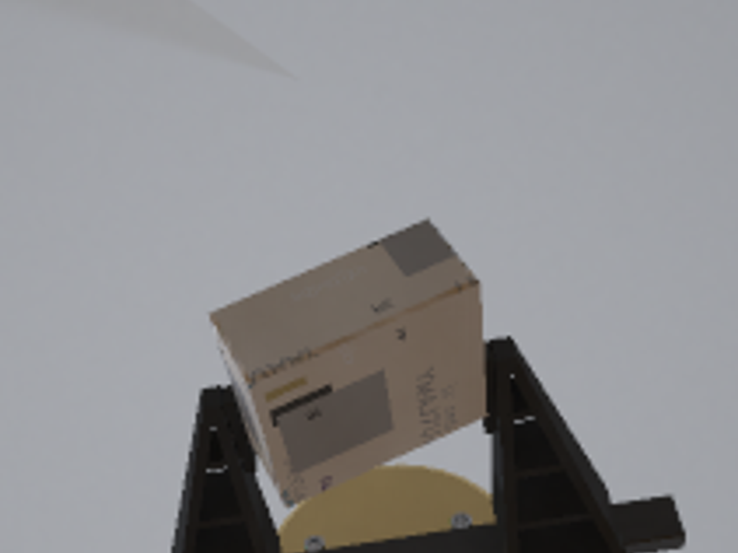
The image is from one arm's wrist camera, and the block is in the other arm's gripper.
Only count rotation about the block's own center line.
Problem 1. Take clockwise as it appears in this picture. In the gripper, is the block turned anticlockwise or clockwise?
Anticlockwise
